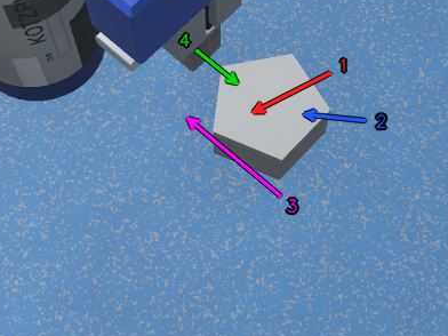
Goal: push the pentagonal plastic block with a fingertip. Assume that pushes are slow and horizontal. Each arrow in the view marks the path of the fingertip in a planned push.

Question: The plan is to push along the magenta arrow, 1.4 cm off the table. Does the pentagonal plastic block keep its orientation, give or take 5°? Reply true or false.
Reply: false
